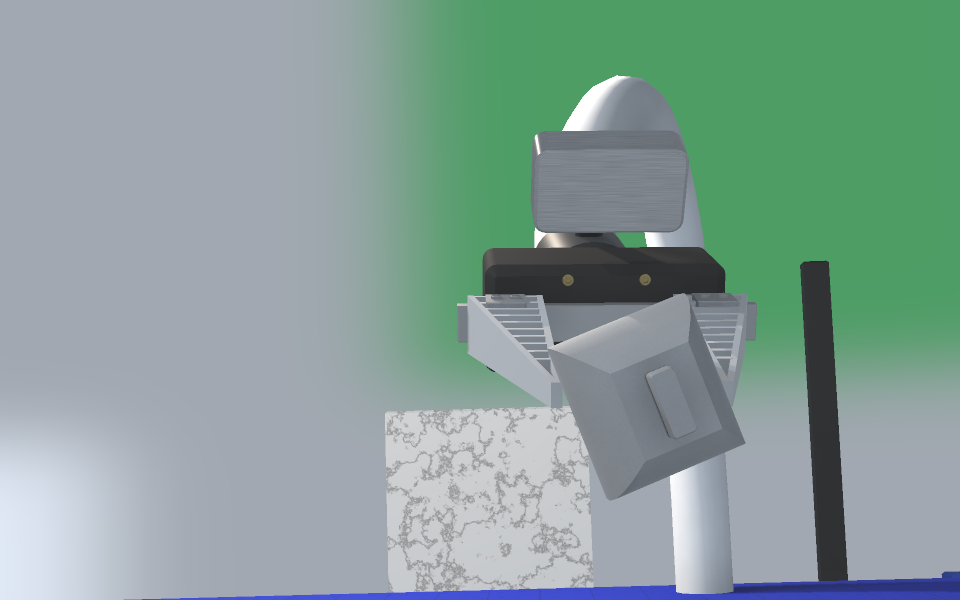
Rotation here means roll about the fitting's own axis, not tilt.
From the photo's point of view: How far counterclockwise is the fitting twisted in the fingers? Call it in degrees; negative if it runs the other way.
+22

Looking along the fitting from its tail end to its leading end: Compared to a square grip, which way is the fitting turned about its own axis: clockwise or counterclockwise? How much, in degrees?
Clockwise, 22°

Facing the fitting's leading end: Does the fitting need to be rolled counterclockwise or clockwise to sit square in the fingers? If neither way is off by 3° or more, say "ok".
Clockwise

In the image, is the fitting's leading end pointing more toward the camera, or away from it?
Toward
